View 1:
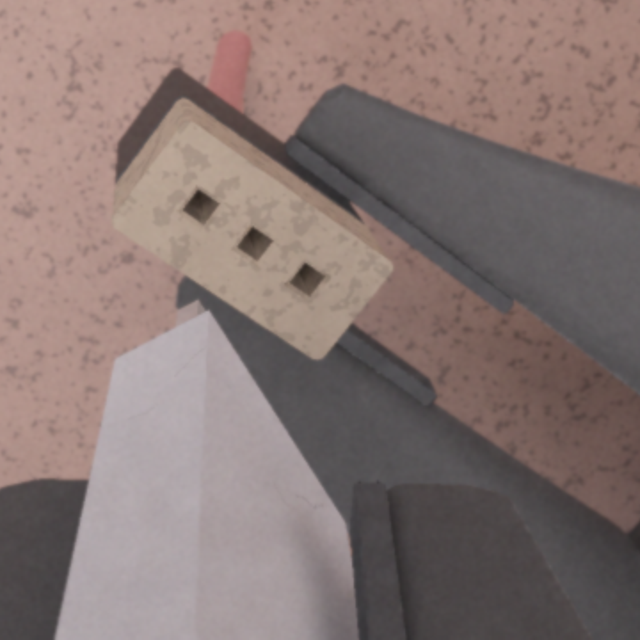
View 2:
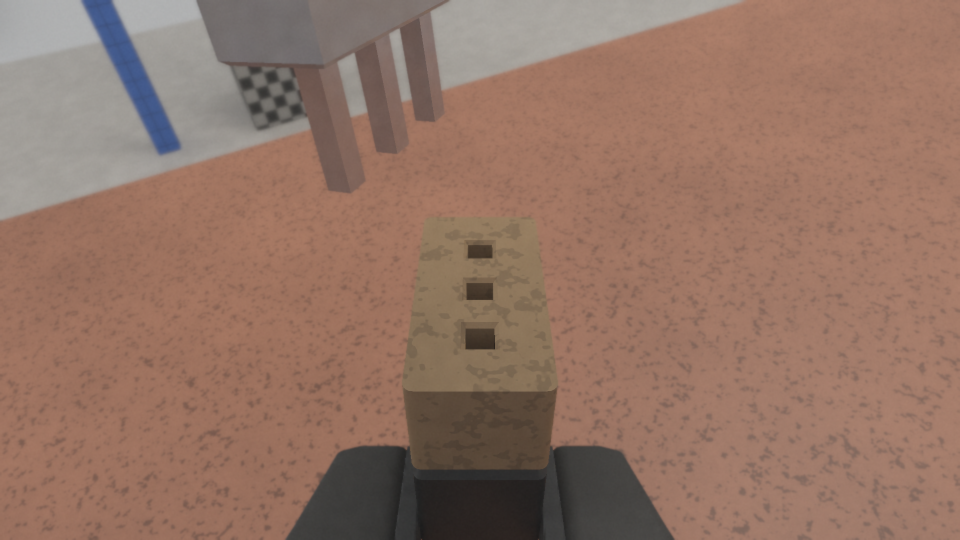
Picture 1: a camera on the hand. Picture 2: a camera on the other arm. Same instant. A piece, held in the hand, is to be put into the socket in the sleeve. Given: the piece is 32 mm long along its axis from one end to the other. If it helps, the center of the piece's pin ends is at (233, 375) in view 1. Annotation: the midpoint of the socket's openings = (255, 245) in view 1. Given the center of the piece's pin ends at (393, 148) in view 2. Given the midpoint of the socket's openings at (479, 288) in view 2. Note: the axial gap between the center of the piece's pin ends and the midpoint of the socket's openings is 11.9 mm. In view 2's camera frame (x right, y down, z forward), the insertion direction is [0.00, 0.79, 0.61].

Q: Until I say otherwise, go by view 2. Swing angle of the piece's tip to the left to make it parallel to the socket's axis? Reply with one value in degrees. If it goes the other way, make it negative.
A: 6
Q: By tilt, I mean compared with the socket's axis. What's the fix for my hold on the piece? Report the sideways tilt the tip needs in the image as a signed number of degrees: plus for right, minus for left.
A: -6°
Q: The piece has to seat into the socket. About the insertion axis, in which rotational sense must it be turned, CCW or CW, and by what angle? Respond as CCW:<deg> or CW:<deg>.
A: CCW:23
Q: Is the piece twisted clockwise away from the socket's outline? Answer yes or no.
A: Yes
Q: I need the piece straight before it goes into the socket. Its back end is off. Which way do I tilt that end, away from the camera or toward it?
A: Toward the camera.
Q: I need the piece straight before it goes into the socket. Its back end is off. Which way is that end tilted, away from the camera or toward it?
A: Away from the camera.
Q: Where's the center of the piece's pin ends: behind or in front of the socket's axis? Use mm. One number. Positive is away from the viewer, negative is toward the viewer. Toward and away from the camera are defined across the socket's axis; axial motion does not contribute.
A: -0.2
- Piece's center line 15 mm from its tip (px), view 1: (234, 524)
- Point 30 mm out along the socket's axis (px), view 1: (326, 456)
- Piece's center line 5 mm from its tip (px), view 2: (376, 67)
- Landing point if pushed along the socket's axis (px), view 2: (407, 293)
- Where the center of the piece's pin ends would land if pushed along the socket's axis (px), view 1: (219, 304)
